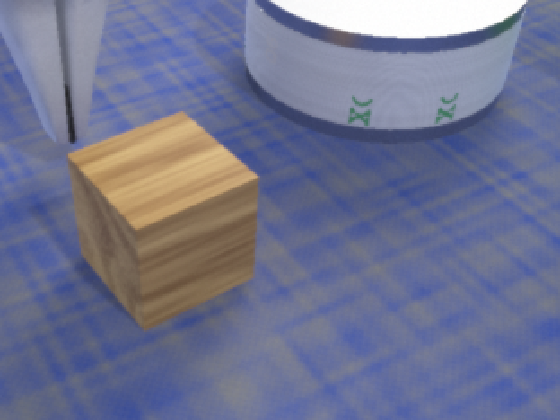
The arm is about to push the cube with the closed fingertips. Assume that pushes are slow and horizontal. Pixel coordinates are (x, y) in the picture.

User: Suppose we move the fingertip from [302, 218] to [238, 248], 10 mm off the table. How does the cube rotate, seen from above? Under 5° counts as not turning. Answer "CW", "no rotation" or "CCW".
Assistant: CW
